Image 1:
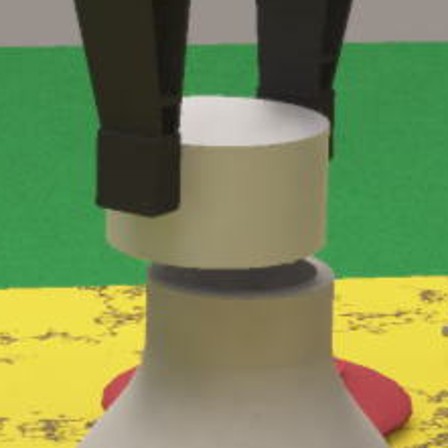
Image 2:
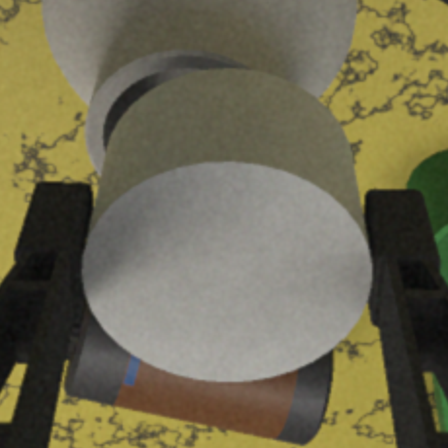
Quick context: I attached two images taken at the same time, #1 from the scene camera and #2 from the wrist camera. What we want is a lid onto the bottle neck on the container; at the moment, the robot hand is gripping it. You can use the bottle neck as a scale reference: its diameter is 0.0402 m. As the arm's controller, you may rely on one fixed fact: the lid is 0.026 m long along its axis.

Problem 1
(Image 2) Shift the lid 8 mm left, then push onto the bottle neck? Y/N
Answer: Yes. It's already straight, so go ahead.
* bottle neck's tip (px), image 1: [240, 269]
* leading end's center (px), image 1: [215, 239]
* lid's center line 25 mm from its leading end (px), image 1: [218, 123]
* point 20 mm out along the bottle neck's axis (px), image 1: [243, 178]
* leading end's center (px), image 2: [228, 173]
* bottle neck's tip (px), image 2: [187, 140]
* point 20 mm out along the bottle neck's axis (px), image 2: [181, 212]
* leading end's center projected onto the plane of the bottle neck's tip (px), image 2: [229, 145]
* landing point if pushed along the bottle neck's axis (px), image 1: [214, 276]

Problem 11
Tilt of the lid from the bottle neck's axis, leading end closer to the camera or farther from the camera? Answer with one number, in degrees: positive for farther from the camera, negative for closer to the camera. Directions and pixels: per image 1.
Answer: +0.1
